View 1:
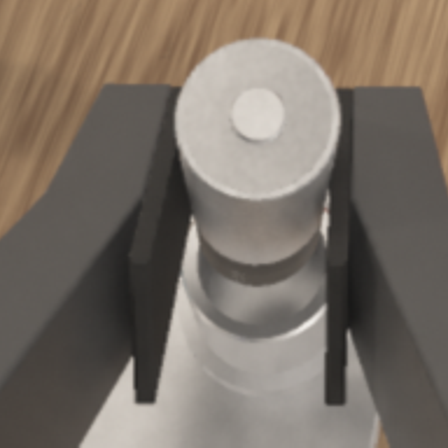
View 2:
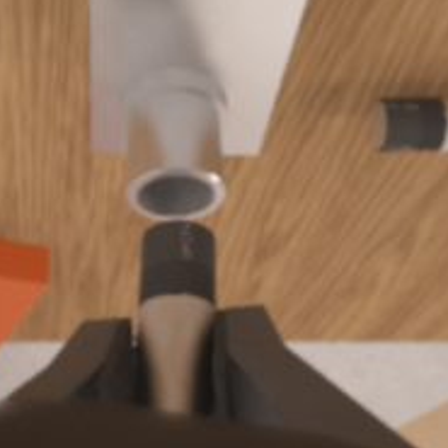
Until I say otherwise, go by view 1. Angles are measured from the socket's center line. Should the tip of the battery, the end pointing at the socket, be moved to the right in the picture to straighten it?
Yes
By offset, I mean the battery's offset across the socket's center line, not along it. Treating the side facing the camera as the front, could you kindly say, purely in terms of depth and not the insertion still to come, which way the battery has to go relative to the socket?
Toward the front
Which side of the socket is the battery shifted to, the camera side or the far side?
The far side, 1.7 mm.
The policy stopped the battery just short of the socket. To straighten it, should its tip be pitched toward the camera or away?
Its tip should be pitched toward the camera.
